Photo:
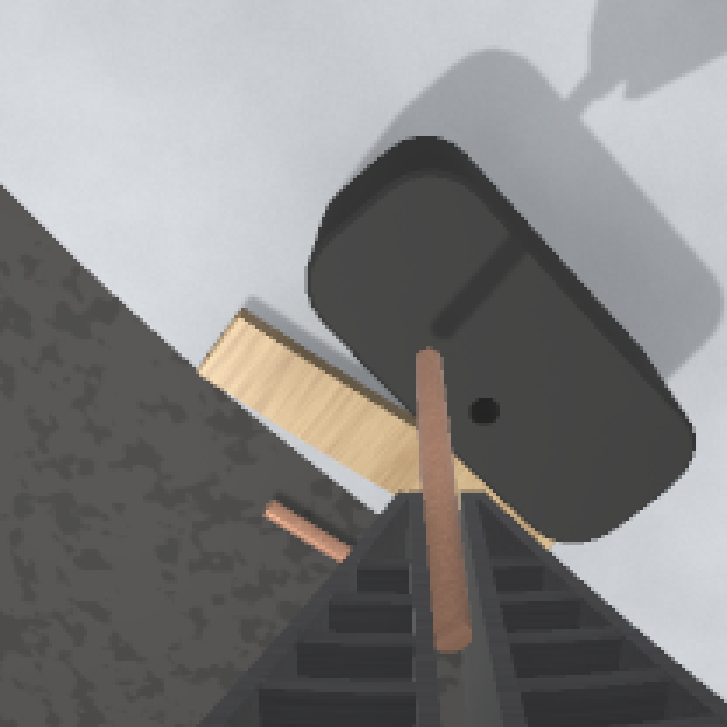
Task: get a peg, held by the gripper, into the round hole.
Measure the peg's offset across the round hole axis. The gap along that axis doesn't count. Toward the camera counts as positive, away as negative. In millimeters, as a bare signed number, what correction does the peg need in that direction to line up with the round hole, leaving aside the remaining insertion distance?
-13.9
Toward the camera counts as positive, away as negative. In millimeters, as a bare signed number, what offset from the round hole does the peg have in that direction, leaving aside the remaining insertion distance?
13.9
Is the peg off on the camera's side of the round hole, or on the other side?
the camera's side
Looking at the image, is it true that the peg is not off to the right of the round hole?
Yes
